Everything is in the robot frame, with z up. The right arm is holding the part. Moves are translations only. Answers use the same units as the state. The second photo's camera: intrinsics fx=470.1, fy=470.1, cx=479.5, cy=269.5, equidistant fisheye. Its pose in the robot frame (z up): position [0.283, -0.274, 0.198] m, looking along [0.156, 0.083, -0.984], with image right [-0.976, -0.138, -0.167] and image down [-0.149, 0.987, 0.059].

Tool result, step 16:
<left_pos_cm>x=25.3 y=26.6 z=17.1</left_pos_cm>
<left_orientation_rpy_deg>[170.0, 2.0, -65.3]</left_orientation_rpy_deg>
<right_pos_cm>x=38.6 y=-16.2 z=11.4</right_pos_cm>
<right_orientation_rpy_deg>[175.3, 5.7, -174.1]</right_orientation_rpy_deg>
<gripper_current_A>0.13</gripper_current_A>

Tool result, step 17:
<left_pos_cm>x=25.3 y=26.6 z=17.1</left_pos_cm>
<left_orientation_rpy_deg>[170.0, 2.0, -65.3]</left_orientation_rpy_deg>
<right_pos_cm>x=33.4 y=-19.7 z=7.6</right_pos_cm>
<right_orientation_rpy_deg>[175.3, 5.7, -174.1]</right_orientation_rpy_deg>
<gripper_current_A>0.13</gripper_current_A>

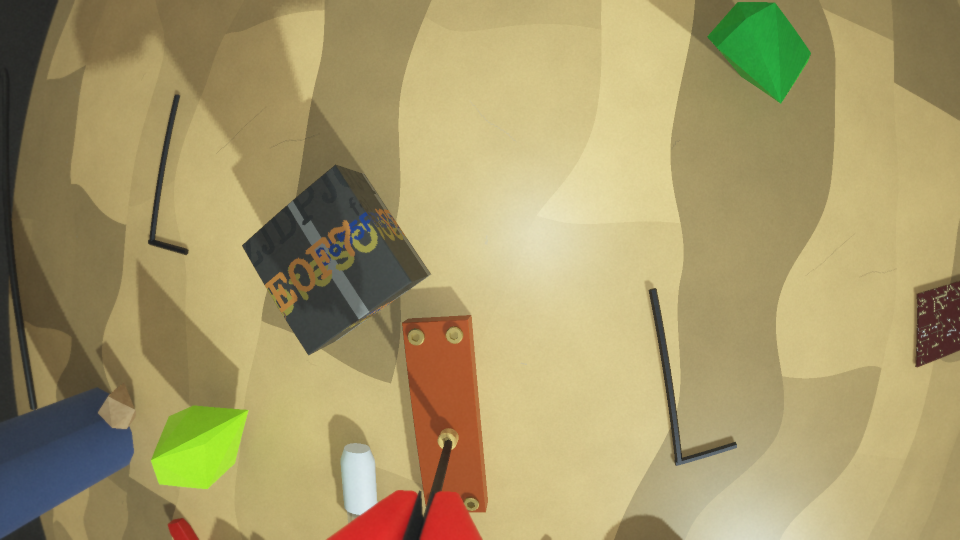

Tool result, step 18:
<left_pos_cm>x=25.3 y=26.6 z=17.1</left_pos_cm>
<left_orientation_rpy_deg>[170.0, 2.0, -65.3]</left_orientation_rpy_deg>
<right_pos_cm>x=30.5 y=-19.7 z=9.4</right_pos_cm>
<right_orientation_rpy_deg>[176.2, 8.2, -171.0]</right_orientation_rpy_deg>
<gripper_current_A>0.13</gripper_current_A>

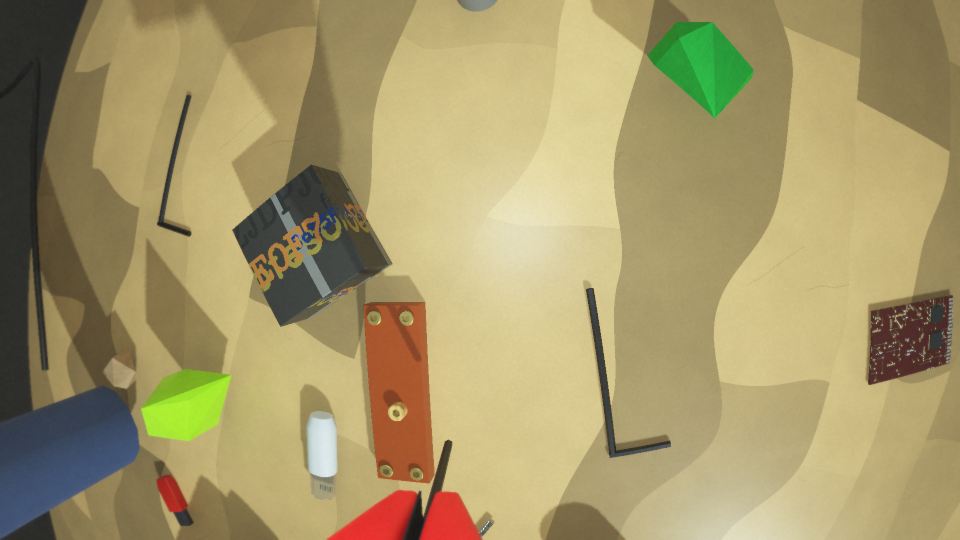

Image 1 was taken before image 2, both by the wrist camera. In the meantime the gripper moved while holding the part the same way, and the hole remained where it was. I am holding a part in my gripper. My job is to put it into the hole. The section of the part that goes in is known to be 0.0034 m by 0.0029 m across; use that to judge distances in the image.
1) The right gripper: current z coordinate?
9.4 cm
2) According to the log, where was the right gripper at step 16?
x=38.6 y=-16.2 z=11.4
